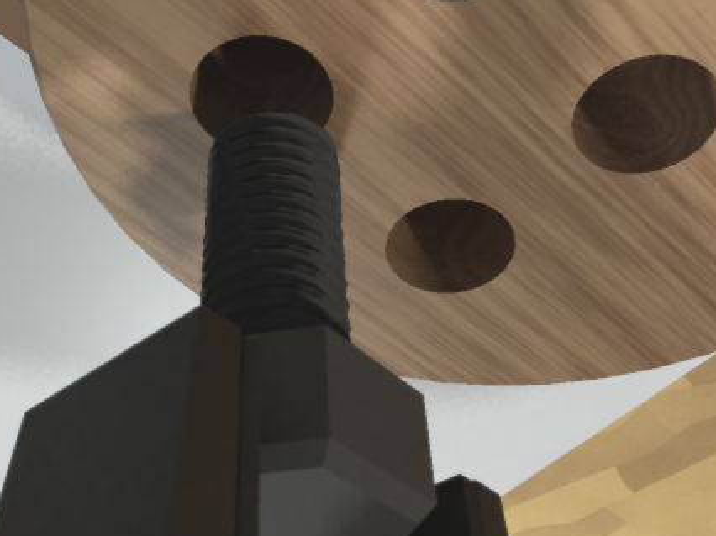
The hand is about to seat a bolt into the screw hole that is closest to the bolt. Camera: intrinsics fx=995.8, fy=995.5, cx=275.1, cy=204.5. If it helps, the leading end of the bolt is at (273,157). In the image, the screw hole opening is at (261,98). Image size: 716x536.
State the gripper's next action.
Swing the bolt's back end 3° left and 5° to the near side, pivoting on its tip. Move the bolt 2.1 mm left and 7.9 mm to the near side. Then slide it straight in.
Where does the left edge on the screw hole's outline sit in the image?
(189,91)
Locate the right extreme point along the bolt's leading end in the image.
(333,160)
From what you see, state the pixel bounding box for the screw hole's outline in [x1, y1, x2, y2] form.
[189, 35, 333, 154]
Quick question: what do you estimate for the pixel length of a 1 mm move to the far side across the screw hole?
7.1
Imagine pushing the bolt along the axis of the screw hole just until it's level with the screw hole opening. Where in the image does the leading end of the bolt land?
(274,153)
